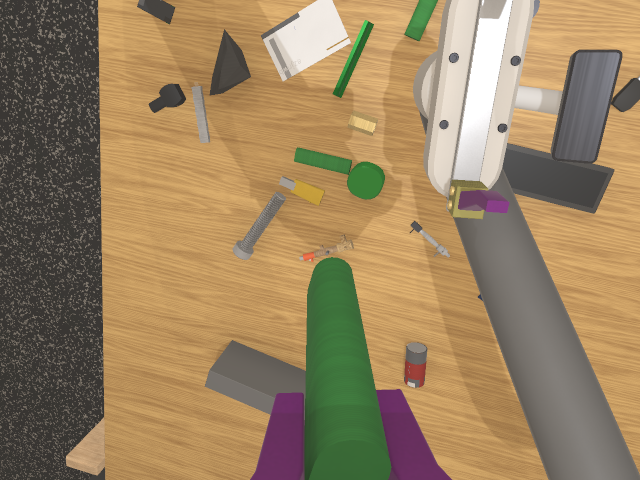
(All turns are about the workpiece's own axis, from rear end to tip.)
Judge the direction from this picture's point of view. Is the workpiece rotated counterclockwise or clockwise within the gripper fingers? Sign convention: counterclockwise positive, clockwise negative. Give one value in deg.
-16
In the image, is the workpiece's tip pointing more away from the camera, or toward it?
away
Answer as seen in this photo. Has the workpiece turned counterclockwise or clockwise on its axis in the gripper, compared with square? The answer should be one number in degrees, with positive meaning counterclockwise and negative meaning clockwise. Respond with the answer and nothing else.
-16
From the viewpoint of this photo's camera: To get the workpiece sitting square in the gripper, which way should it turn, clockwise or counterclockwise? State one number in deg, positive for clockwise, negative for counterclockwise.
-16
